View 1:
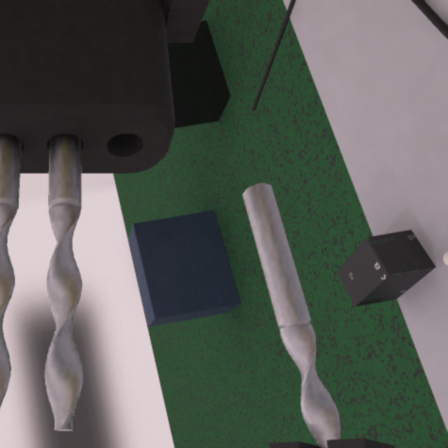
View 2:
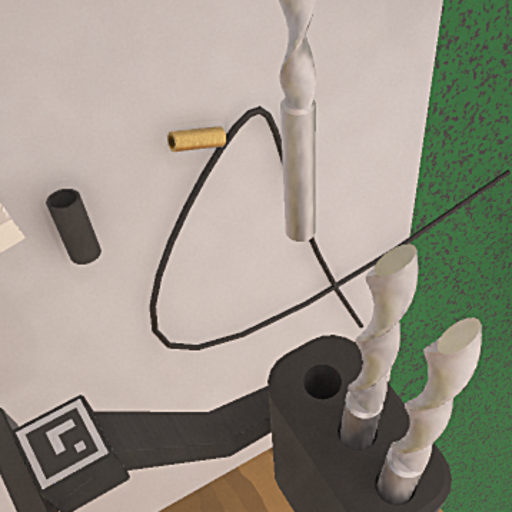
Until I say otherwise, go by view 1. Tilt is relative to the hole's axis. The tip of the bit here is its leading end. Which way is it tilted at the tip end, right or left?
left
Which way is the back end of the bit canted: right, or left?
It's canted right.
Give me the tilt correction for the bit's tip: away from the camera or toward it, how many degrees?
Away from the camera, 5°
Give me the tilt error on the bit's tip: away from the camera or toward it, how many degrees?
Toward the camera, 5°
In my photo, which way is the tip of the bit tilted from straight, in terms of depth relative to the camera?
Toward the camera
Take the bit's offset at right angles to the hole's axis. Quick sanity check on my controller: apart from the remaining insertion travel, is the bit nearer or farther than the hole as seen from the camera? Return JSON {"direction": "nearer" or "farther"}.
{"direction": "farther"}
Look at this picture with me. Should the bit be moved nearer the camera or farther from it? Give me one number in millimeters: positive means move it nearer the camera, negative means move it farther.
+24.0 mm
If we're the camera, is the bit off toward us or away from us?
away from us
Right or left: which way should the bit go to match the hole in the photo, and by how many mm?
Left, 25.7 mm
